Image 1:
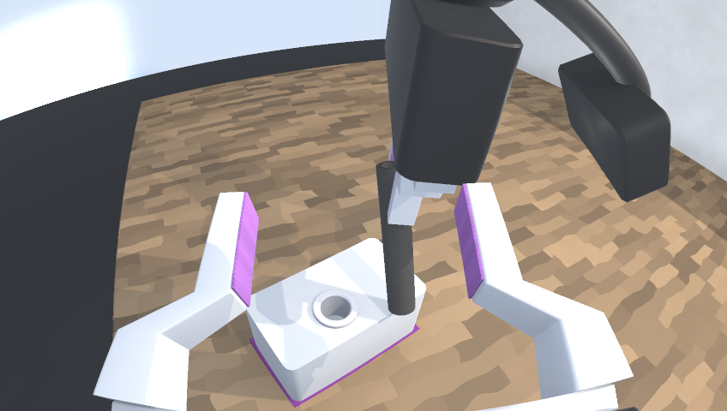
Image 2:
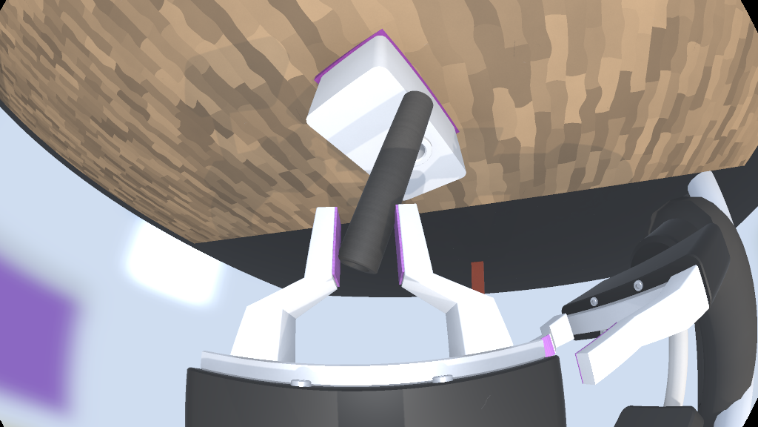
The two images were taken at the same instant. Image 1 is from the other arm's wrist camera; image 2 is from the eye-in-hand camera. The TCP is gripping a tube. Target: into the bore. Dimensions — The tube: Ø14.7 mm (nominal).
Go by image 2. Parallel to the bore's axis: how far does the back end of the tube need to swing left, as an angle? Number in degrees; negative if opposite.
-19.6
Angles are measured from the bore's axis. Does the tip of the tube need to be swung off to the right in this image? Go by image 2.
No.
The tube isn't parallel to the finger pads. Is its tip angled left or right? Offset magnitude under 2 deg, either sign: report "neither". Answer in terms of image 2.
Right
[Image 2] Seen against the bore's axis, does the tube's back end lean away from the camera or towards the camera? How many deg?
6.5 deg away
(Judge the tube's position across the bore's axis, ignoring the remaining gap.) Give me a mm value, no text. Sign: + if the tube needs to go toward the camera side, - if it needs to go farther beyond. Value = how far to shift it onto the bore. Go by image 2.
-35
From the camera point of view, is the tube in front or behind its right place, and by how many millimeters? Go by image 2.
In front, 35 mm
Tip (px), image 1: [401, 307]
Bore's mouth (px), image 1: [335, 306]
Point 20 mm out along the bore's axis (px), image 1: [336, 284]
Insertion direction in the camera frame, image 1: [-0.07, 0.76, 0.64]
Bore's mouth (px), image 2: [410, 152]
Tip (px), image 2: [417, 102]
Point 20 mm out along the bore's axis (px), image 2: [413, 179]
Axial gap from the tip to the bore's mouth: 3 mm
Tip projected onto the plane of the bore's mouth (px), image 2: [417, 99]
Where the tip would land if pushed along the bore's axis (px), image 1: [401, 309]
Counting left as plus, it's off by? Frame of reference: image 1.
-35 mm
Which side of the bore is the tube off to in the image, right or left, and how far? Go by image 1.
Right, 35 mm
